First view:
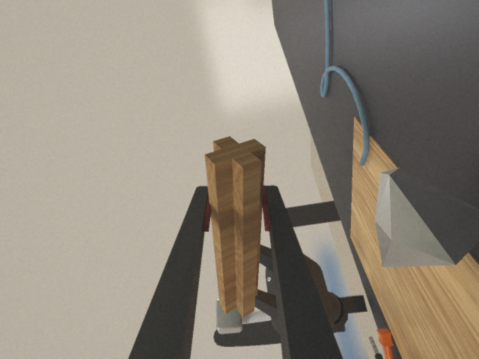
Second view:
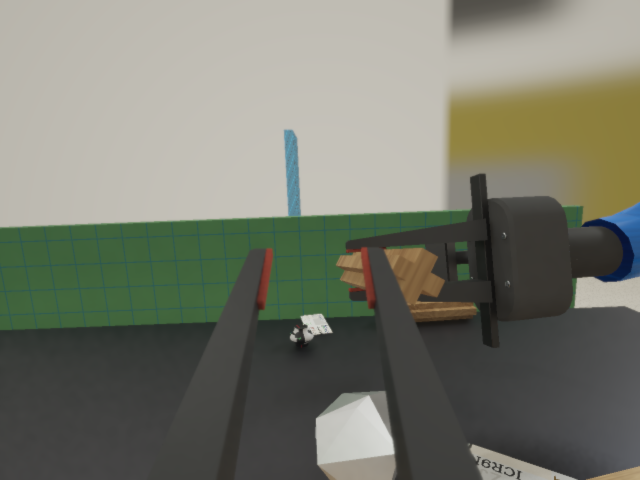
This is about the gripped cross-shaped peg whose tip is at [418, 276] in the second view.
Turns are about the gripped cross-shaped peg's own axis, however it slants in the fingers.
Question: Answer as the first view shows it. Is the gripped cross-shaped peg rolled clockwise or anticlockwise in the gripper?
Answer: anticlockwise
